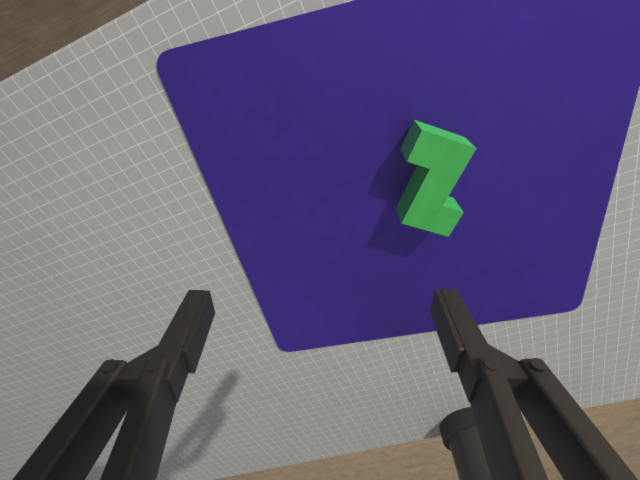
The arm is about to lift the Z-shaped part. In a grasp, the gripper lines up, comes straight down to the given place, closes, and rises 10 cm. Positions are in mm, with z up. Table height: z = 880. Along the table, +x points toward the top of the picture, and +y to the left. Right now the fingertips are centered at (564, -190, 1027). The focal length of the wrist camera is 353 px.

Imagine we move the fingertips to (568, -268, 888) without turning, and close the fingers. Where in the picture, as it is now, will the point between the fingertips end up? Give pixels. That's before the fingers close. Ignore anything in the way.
(423, 167)

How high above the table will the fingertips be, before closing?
8 mm

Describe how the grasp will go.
It's held firmly, and lifts cleanly.

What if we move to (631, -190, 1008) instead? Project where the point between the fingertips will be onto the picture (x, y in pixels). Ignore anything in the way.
(322, 133)
